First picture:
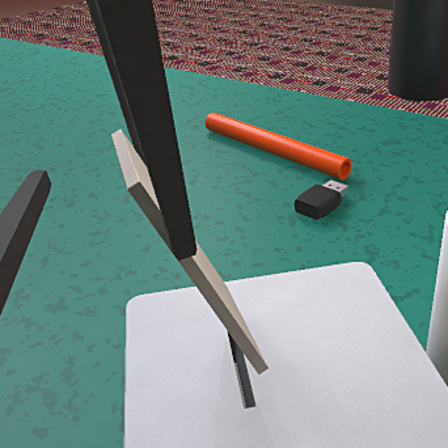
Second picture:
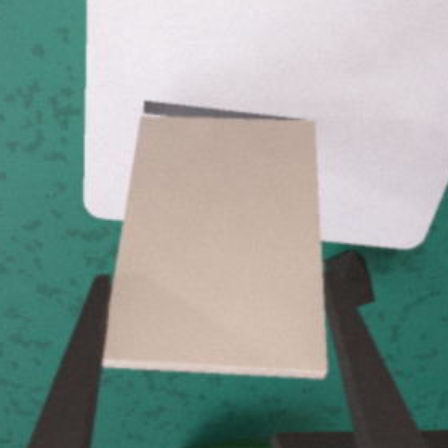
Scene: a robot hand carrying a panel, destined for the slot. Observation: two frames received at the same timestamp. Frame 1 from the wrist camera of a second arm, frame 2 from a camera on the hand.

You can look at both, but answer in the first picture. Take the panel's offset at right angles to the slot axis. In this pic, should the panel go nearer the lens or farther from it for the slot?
Nearer

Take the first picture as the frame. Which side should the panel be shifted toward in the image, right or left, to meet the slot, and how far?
Left, 1.7 mm

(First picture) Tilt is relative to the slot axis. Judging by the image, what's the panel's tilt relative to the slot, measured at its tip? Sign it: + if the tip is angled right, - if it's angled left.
23.9°

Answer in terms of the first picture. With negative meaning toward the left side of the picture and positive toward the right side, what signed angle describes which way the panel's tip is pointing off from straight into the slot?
+23.9°

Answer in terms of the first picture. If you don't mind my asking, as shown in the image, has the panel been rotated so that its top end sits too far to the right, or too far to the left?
Its top end sits 23.9° too far to the left.

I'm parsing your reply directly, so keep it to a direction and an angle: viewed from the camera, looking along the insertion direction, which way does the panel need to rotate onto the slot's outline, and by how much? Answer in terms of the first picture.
clockwise 8.3°

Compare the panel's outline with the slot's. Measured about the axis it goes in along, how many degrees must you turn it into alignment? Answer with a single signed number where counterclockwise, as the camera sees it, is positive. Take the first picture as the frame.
-8.3 degrees

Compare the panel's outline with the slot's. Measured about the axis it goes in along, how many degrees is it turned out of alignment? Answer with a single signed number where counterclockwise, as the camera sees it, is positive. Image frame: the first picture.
+8.3 degrees
